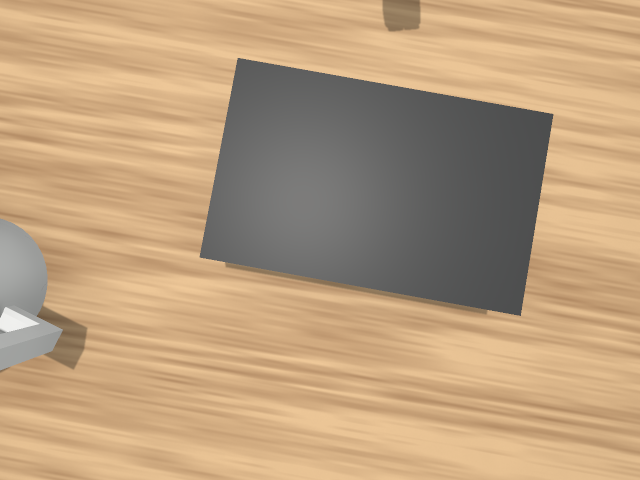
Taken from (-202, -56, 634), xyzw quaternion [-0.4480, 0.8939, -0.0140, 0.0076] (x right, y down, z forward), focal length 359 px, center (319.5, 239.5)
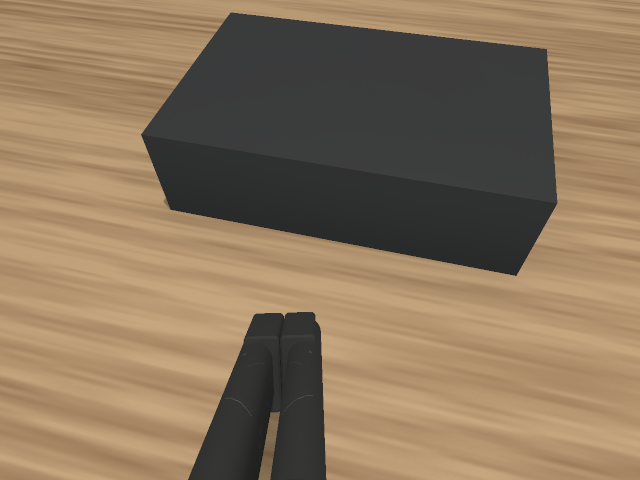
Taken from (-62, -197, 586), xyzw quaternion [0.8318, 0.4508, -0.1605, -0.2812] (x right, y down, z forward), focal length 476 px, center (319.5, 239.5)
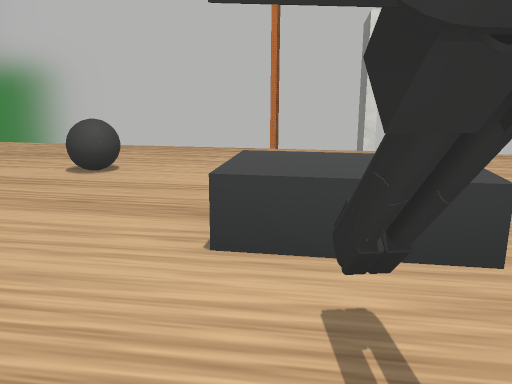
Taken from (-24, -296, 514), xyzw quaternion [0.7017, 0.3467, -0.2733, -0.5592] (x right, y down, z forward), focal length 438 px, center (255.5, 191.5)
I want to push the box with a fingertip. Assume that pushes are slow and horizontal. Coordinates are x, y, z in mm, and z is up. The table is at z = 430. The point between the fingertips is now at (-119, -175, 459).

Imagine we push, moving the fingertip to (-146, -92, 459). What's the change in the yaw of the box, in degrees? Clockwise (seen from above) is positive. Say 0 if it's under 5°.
-15

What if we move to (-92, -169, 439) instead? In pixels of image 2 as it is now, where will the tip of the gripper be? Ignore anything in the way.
(350, 435)

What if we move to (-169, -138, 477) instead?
(300, 153)

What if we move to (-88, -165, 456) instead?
(375, 421)
